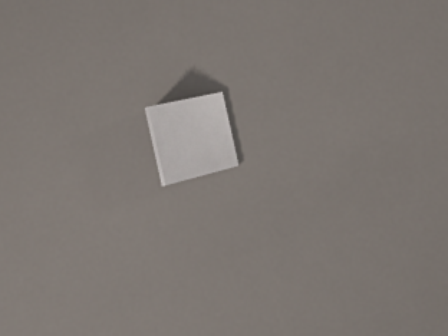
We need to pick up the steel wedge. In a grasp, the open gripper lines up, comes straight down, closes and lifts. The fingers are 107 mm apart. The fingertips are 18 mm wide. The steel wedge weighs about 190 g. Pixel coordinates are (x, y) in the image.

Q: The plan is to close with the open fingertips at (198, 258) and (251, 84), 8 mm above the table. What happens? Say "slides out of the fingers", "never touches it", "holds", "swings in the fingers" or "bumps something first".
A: slides out of the fingers
